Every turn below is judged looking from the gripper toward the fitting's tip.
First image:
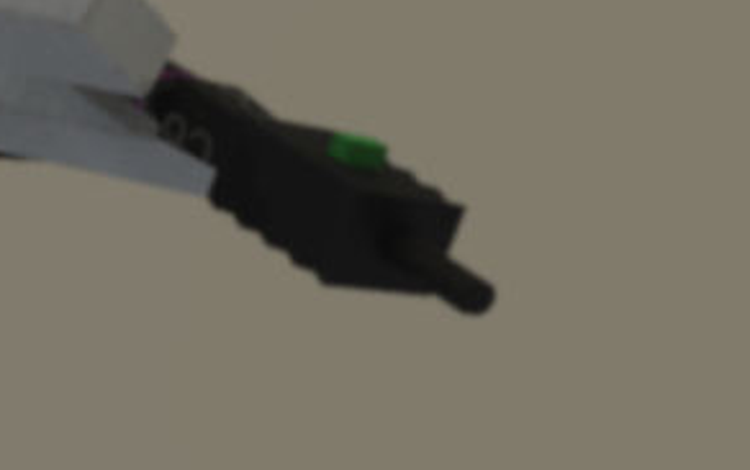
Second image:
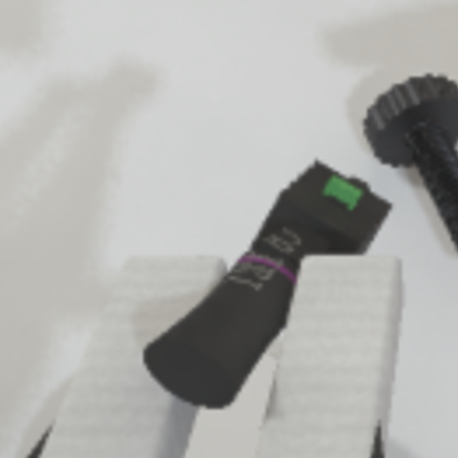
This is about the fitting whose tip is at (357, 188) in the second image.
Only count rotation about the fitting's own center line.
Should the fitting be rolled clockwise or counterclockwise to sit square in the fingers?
counterclockwise
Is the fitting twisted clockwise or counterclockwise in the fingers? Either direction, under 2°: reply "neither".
clockwise
